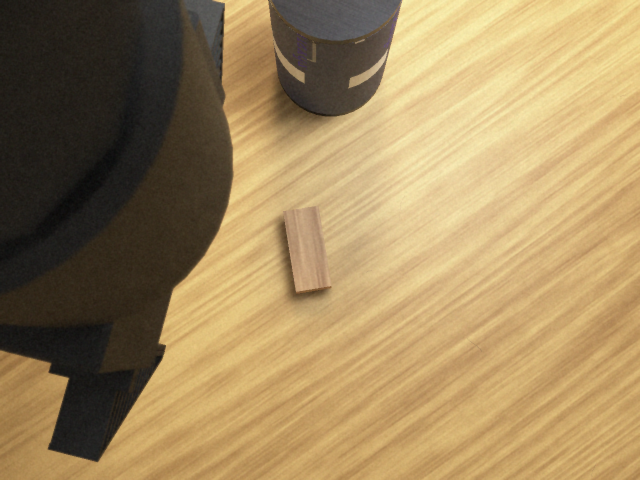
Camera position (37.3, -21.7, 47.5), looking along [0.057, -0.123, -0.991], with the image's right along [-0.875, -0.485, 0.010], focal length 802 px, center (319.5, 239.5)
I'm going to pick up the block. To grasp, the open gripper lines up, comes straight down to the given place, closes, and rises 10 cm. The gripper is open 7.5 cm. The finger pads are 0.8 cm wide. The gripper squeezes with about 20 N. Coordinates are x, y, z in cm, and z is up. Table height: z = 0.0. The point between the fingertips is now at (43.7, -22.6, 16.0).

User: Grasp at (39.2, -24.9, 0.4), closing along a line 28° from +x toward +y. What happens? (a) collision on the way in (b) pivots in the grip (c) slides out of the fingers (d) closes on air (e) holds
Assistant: e
